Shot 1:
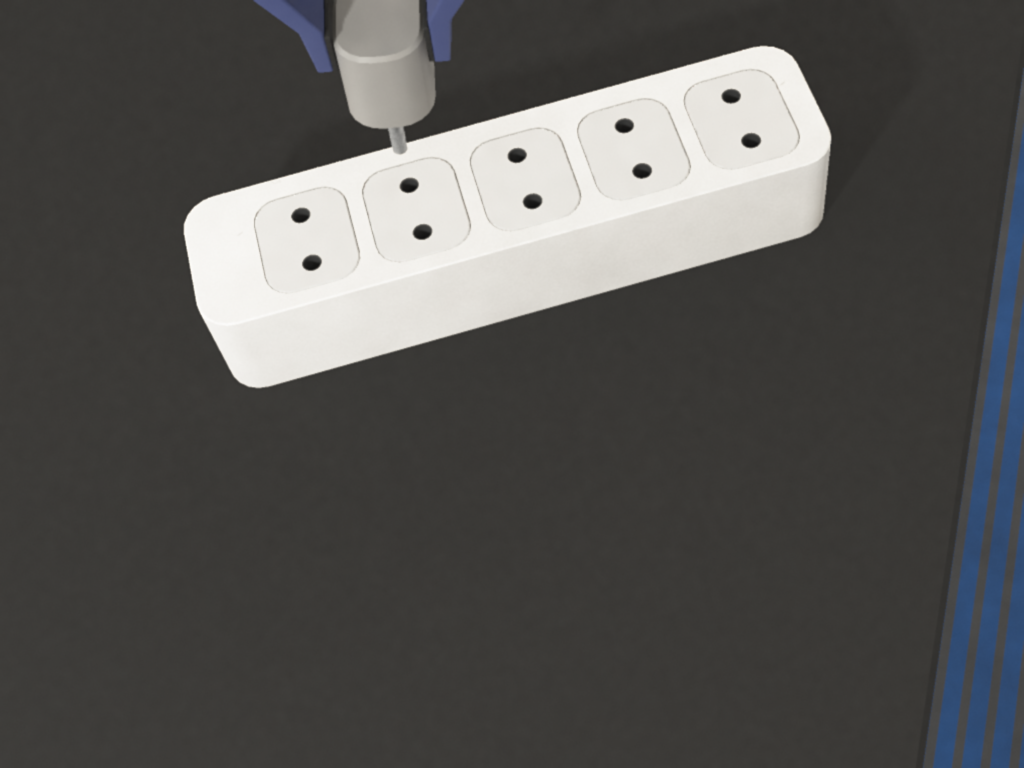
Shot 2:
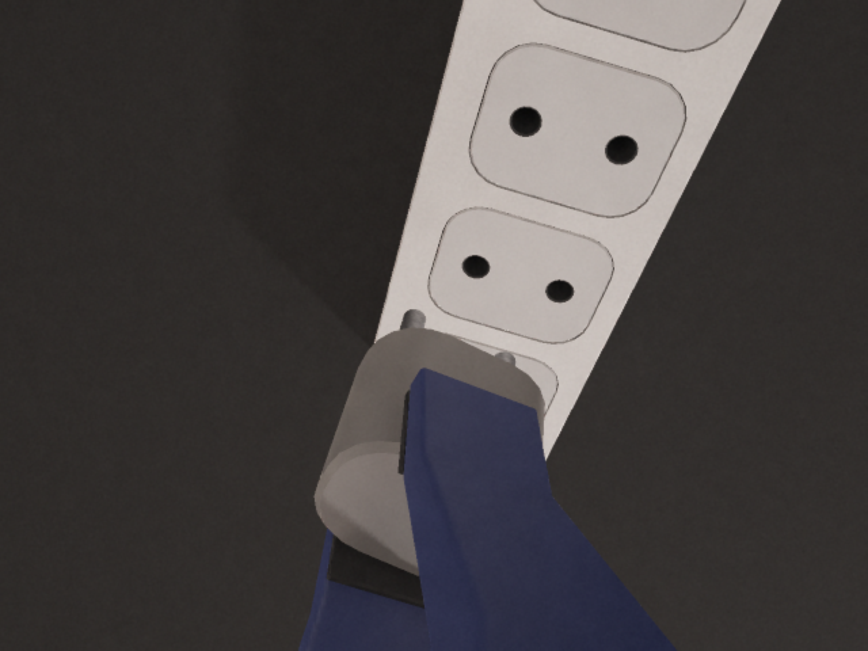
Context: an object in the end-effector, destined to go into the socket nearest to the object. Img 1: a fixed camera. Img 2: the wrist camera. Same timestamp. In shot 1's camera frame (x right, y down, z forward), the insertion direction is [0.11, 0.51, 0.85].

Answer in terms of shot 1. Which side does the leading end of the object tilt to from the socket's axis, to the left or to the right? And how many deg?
2° left

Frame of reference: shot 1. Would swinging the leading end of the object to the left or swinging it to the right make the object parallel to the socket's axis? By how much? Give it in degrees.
2° right

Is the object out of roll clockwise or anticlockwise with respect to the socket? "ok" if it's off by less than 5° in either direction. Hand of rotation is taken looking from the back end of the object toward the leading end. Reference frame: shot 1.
clockwise

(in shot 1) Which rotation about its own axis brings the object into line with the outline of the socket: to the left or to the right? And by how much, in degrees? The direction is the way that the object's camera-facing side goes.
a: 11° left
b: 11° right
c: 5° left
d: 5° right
b

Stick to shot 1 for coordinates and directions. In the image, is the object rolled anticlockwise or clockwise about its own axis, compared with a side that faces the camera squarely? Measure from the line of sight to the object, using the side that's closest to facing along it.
clockwise

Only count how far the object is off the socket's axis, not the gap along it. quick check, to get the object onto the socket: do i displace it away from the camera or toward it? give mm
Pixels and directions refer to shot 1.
toward the camera, 10.0 mm

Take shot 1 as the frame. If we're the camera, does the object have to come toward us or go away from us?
toward us

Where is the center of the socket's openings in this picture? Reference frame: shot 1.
(415, 208)

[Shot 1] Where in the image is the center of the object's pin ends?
(399, 125)

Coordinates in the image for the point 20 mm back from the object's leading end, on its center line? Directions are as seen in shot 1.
(390, 79)

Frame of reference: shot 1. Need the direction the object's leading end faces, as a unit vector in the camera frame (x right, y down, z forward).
[0.07, 0.52, 0.85]

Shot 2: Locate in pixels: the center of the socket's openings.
(517, 279)

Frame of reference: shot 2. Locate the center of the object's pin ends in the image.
(460, 338)

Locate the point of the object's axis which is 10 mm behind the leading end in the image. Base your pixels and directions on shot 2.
(453, 371)

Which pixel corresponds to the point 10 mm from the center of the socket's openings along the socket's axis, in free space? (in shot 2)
(514, 306)

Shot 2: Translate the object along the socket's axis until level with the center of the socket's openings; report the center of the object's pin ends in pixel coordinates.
(476, 258)

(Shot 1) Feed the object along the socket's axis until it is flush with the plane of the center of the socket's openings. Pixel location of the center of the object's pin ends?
(415, 182)

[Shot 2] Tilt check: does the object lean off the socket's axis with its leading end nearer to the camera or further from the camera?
further

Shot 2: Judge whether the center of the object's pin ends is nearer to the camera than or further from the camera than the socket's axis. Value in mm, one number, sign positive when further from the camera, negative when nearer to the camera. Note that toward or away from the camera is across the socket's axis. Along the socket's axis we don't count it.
-3.6

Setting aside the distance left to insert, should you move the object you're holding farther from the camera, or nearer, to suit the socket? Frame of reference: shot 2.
Farther
